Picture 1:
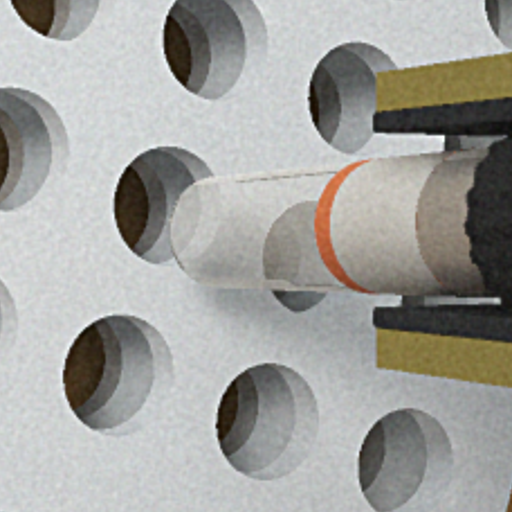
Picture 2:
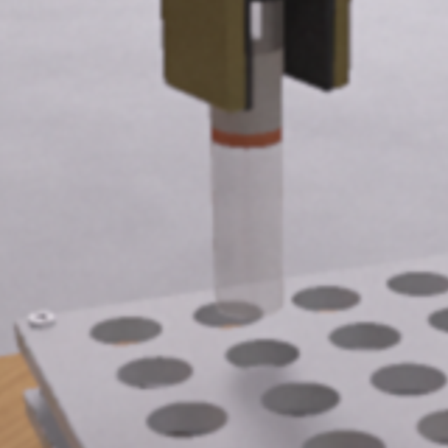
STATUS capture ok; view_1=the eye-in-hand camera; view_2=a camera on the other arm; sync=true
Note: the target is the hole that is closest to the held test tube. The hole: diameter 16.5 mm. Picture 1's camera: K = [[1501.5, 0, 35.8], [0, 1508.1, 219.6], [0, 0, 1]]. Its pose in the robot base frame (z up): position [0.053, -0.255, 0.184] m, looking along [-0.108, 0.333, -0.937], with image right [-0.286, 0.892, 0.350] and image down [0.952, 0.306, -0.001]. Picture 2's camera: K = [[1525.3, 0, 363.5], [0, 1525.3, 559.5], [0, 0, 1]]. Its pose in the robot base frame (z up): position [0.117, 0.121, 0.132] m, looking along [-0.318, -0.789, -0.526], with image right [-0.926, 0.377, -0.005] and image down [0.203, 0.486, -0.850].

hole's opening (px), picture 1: (168, 206)
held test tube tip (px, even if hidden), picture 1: (215, 232)
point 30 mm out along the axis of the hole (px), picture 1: (276, 203)
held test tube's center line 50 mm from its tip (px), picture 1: (453, 223)
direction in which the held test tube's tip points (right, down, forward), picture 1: [-0.37, 0.02, 0.93]
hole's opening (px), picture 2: (262, 354)
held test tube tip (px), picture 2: (249, 307)
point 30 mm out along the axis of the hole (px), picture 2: (256, 220)
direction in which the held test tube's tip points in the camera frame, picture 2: [-0.02, 0.85, 0.52]
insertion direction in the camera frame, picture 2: [0.01, 0.85, 0.53]
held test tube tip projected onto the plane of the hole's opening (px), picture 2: (251, 359)
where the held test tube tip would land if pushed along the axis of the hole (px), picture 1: (174, 231)

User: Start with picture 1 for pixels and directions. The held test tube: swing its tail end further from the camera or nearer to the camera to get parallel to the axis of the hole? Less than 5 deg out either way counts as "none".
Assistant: none

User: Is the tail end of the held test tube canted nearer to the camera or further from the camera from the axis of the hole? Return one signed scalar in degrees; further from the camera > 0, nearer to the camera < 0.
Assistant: +1

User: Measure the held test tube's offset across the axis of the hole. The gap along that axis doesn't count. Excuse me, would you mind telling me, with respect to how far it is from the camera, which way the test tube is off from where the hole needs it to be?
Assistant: Too far from the camera

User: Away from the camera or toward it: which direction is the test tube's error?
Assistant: Away from the camera.

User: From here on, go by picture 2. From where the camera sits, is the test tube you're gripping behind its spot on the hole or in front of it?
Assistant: In front
